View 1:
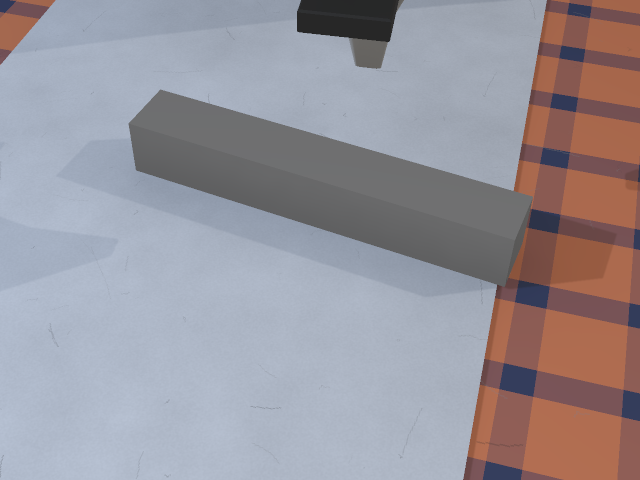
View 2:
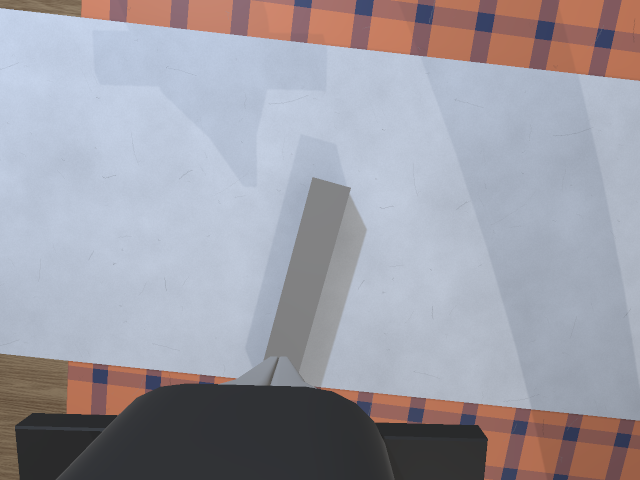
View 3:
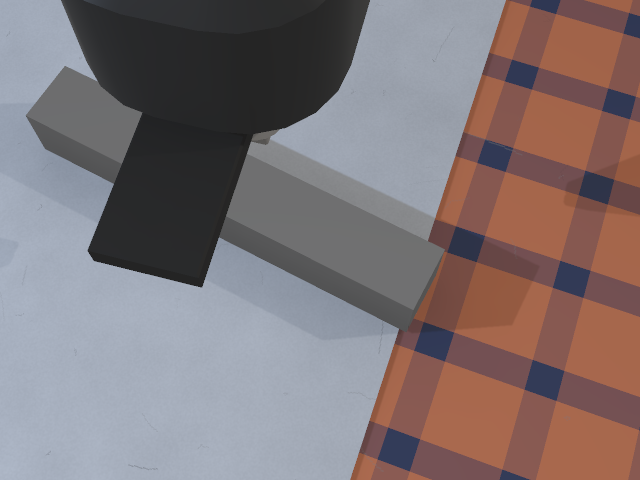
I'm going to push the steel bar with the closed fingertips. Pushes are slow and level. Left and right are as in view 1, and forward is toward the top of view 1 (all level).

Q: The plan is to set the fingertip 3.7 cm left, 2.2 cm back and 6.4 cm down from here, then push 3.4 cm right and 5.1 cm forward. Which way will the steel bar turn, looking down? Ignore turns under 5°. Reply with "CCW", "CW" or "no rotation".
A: CW
